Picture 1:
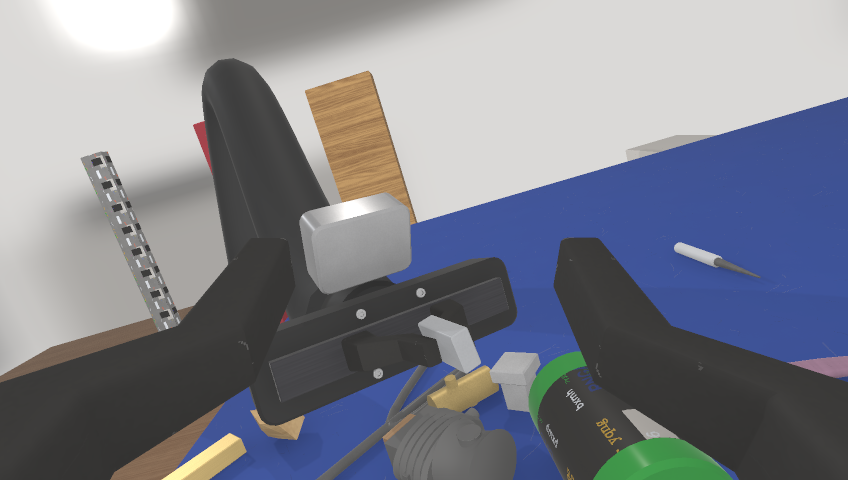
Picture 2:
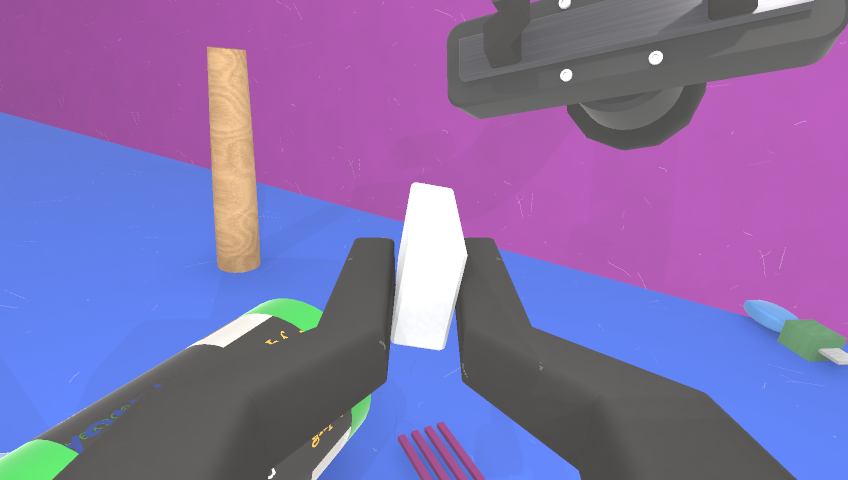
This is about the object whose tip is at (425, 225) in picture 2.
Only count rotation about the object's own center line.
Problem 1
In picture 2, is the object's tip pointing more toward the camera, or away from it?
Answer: away
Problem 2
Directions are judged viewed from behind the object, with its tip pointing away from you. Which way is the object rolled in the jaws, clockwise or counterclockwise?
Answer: clockwise
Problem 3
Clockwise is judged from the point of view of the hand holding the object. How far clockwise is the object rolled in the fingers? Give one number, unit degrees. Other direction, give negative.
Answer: 10
